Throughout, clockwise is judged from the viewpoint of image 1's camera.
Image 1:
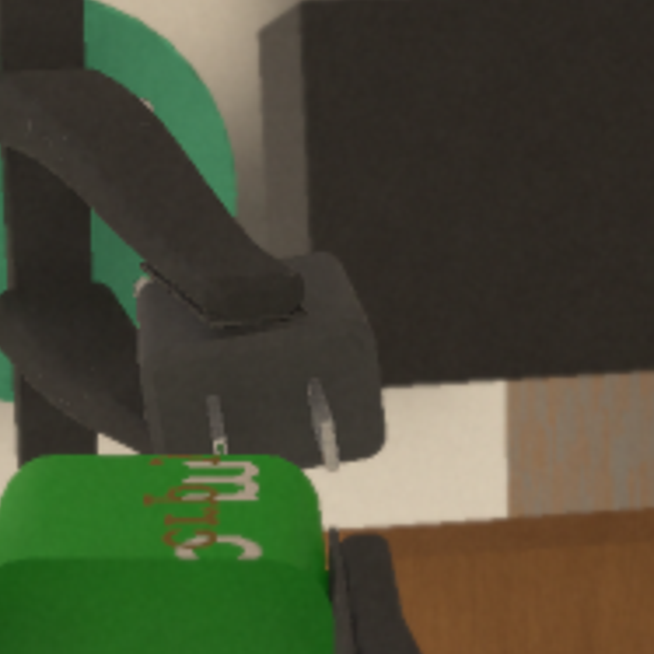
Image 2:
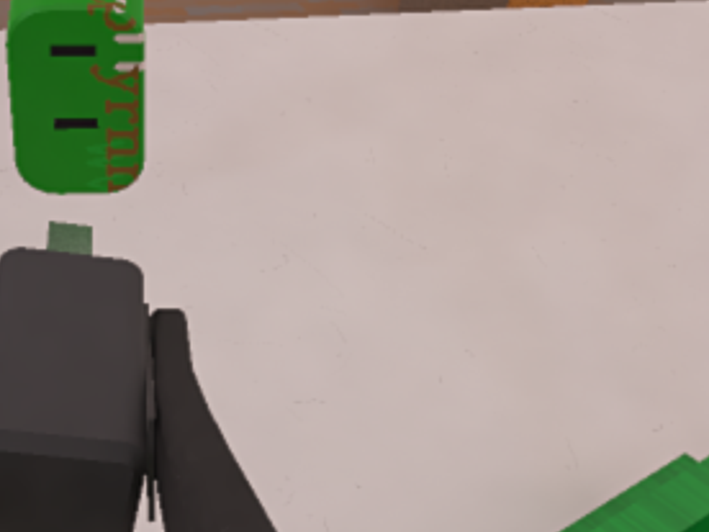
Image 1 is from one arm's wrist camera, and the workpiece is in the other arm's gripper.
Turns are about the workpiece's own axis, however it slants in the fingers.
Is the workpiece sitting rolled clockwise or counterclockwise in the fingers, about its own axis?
Counterclockwise
